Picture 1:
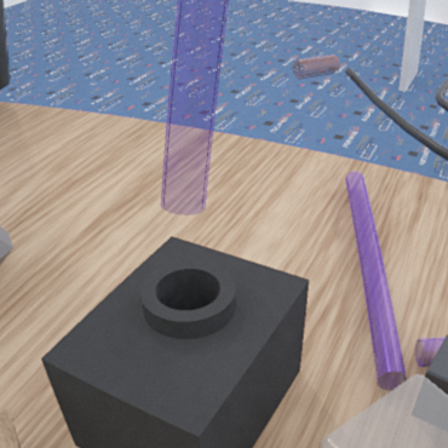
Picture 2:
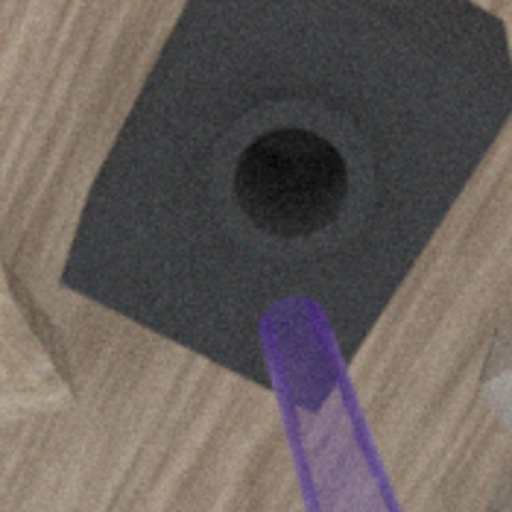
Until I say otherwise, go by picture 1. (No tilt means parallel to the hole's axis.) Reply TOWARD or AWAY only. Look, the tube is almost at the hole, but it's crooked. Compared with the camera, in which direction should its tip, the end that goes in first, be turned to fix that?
AWAY
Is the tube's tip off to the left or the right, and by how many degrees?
The left, 8°
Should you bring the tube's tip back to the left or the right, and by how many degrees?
The right, 8°
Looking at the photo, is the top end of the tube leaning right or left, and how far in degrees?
Right, 8°
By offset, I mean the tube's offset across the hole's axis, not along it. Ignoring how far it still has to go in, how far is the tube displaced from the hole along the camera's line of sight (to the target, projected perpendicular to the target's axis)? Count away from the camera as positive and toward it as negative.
-8.4 mm
